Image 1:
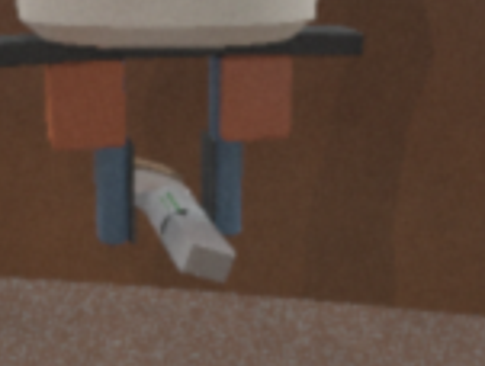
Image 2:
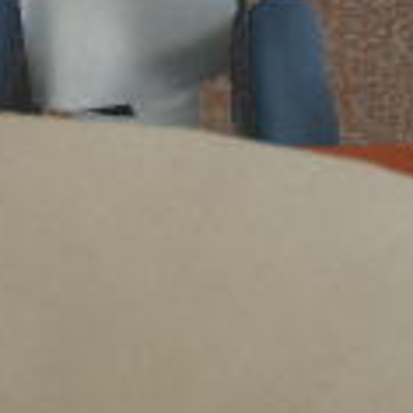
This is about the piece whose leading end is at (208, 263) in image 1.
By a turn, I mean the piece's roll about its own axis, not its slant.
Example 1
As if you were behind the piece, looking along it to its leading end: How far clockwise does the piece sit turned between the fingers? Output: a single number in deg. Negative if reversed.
-19.9
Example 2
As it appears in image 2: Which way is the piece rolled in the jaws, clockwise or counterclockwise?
Counterclockwise
